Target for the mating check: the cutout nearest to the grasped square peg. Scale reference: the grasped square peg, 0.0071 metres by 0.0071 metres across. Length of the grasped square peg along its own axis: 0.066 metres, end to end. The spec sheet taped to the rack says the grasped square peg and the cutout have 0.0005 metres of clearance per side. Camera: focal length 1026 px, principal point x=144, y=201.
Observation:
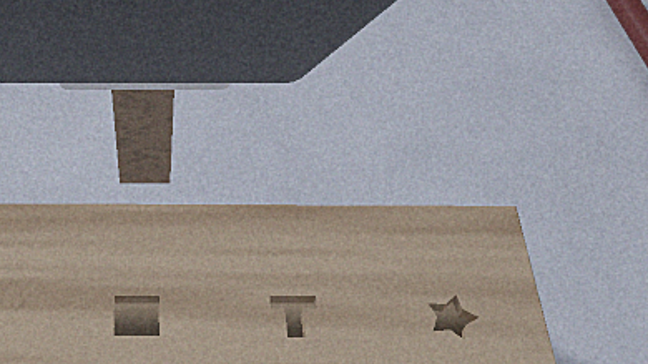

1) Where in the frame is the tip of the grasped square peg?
x=144, y=160
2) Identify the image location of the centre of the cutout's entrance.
x=136, y=315
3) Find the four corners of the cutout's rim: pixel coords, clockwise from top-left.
x=114, y=295, x=159, y=296, x=159, y=336, x=113, y=335
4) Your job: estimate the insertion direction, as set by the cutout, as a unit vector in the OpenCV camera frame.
[-0.01, 0.57, 0.82]
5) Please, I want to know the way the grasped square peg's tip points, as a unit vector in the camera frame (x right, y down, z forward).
[0.01, 0.33, 0.94]
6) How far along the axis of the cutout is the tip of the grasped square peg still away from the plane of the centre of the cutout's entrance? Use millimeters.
45.7 mm
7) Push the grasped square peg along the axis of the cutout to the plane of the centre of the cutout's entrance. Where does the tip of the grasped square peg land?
x=141, y=316
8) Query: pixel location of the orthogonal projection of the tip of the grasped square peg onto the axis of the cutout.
x=138, y=160
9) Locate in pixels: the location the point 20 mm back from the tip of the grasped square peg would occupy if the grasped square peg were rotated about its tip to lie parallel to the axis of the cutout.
x=146, y=64
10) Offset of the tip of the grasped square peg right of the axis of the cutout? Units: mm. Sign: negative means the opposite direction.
0.9
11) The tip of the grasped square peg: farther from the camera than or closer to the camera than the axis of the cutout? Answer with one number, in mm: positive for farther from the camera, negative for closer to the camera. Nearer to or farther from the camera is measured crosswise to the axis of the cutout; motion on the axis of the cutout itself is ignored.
-0.1
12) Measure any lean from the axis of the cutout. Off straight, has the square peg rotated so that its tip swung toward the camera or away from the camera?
Away from the camera
